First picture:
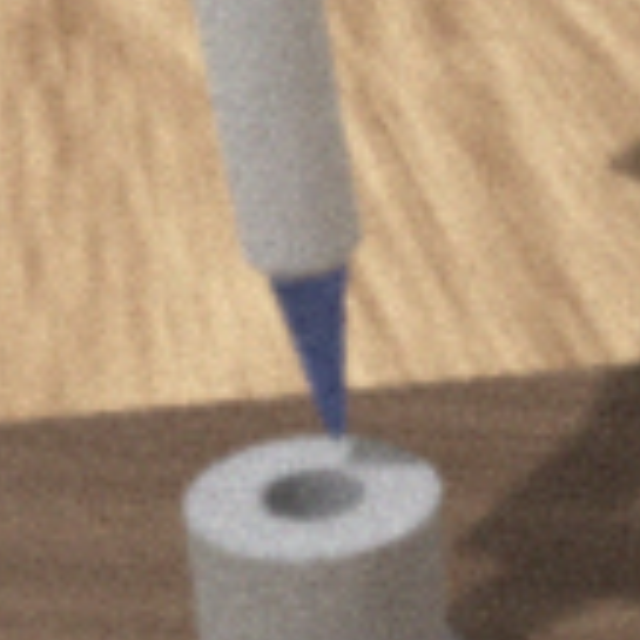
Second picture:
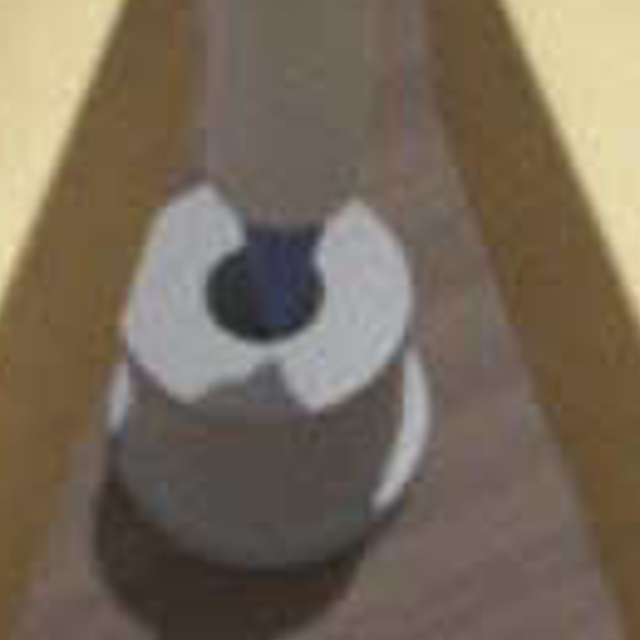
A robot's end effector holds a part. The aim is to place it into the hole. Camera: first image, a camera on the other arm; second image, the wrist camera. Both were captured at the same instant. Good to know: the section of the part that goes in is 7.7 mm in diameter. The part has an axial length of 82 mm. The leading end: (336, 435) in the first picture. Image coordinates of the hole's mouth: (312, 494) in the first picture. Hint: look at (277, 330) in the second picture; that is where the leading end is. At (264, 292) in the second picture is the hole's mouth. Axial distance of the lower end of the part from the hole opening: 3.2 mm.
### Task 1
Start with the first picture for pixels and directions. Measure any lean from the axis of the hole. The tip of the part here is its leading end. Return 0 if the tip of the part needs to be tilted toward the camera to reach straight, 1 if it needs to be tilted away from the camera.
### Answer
0
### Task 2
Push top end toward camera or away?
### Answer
away
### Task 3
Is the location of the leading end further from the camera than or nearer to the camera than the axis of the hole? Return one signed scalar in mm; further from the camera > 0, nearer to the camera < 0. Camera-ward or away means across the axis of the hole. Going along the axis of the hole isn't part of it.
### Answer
+5
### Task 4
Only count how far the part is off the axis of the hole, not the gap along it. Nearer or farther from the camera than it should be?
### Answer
farther
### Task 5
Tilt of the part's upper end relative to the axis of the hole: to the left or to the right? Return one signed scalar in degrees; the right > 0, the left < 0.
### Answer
-5.4
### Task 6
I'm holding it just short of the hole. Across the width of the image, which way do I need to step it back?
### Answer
To the left.
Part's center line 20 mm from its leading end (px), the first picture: (300, 236)
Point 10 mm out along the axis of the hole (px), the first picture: (304, 394)
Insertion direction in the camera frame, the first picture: [0.03, 0.91, 0.42]
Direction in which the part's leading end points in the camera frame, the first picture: [0.12, 0.87, 0.47]
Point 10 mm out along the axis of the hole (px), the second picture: (261, 222)
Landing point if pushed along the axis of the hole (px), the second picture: (278, 351)
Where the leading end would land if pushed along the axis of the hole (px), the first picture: (339, 466)
